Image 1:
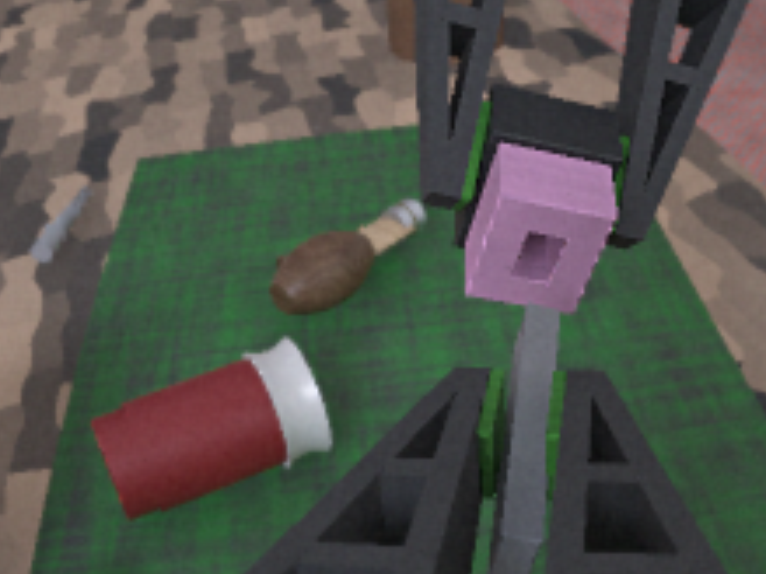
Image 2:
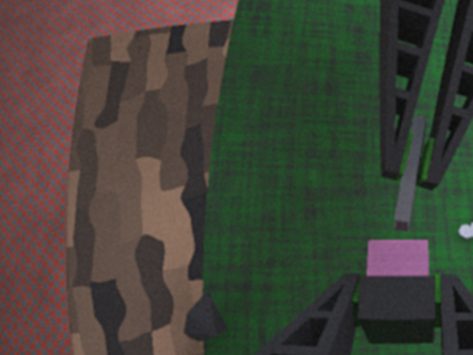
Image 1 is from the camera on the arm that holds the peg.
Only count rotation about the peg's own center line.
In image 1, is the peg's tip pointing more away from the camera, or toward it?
Away
